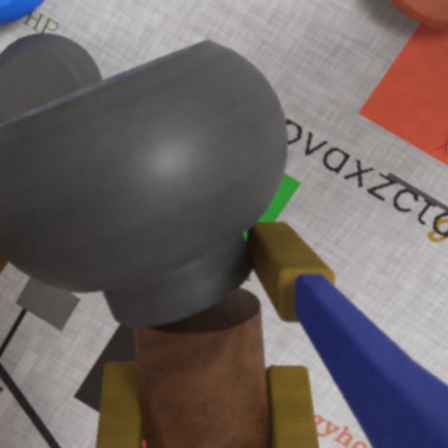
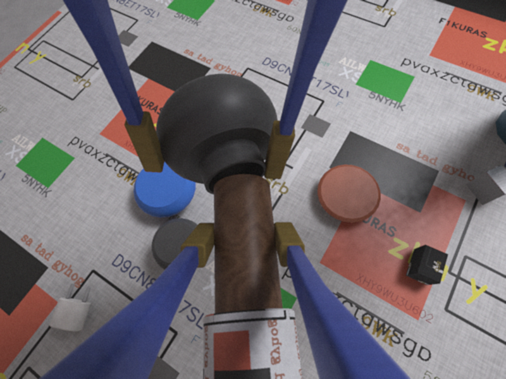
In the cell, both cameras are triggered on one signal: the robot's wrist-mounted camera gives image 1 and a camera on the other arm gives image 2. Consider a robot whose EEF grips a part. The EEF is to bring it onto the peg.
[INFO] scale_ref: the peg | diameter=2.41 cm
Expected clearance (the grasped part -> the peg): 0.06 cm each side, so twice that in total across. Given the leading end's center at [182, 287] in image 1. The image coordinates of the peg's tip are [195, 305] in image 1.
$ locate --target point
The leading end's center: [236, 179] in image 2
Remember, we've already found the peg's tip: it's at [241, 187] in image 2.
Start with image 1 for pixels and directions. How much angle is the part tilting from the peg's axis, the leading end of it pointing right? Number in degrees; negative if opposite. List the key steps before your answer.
Leading end at [182, 287]
30 mm back along its center line: [121, 139]
If it were straight, that would be at [168, 127]
The difference has a component of 47.1 px left
At about 5.54 px/mm, that's 47.1 / 5.54 = 8.5 mm
Its rear end leans asin(8.5 / 30) = 16° that way, so its leading end points right
=> 16
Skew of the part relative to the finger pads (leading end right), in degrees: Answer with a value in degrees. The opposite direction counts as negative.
21
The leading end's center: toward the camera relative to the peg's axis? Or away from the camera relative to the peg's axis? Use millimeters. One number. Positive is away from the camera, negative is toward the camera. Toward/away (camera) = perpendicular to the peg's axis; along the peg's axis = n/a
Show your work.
Image 1: leading end at [182, 287], peg at [195, 305]
Image 2: leading end at [236, 179], peg at [241, 187]
Let g be the gap along the axis, d the offset away from image 1's camera, and s the offset to the right in image 1
s ≈ -2.1 mm
In image 1 it looks 3.5 mm out along the axis: 0.92 g + 0.38 d = 3.5
In image 2 it looks 3.9 mm out along the axis: 0.89 g - 0.45 d - 0.02 s = 3.9
Solving: g = 4.0 mm, d = -0.6 mm
=> -0.6
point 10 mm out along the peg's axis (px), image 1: [191, 254]
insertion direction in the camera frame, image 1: [0.10, 0.99, 0.13]
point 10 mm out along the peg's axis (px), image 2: [240, 167]
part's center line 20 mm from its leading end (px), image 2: [222, 142]
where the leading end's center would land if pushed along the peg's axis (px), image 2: [237, 187]
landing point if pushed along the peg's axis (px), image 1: [184, 307]
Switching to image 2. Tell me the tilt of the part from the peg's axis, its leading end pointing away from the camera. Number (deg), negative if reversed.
1
